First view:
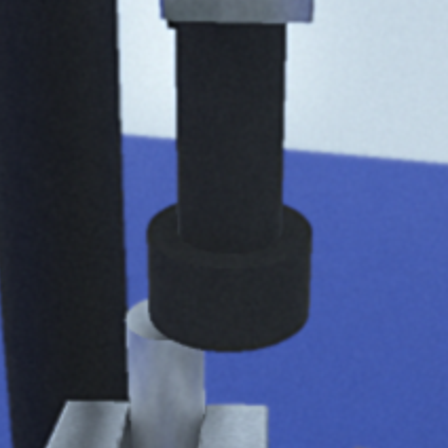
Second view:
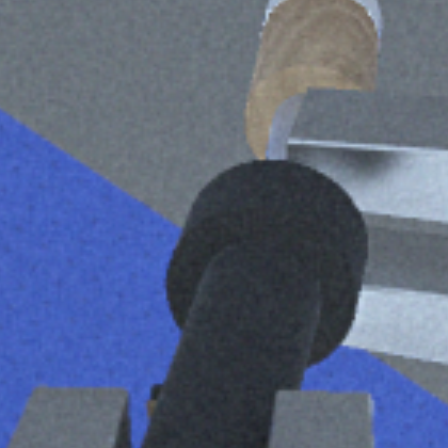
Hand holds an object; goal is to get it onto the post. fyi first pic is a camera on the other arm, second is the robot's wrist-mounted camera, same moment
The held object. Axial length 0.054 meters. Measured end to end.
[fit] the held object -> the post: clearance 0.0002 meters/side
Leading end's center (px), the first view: (229, 311)
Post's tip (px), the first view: (165, 317)
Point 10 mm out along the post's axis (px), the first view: (163, 251)
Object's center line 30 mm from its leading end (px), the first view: (230, 91)
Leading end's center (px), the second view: (277, 241)
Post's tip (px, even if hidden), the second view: (282, 301)
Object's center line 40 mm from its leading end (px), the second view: (215, 443)
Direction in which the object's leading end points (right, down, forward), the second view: [0.07, -0.43, 0.90]
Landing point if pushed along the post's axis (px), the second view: (277, 237)
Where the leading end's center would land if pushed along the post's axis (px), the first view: (229, 316)
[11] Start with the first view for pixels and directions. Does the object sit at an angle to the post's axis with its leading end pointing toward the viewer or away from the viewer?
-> Toward
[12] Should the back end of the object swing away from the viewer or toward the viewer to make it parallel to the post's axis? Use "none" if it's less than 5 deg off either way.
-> none
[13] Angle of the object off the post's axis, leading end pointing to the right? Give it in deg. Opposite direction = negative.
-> 0
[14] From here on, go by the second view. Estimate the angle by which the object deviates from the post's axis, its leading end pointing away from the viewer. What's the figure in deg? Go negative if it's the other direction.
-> -1
